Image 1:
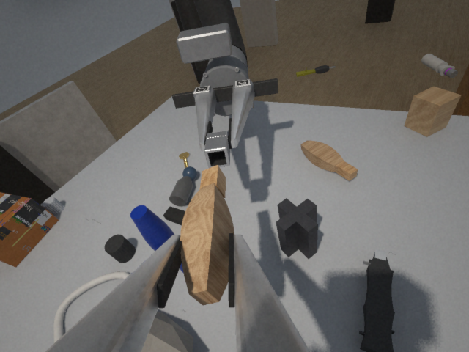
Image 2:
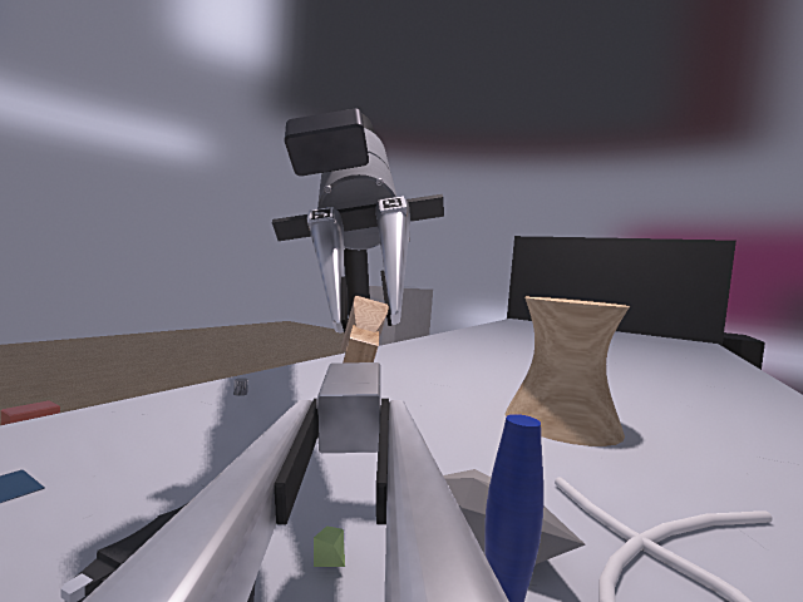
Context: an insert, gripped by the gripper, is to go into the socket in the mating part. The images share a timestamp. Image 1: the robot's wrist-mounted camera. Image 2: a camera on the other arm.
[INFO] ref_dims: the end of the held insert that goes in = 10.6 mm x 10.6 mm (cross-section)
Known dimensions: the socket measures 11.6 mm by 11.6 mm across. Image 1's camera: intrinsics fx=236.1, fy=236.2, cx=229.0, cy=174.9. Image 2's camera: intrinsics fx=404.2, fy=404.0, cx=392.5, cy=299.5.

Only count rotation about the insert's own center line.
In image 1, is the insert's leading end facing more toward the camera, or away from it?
away

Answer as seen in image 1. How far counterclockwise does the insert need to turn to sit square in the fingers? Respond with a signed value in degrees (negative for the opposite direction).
-25

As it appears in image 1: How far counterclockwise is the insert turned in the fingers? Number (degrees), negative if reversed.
25
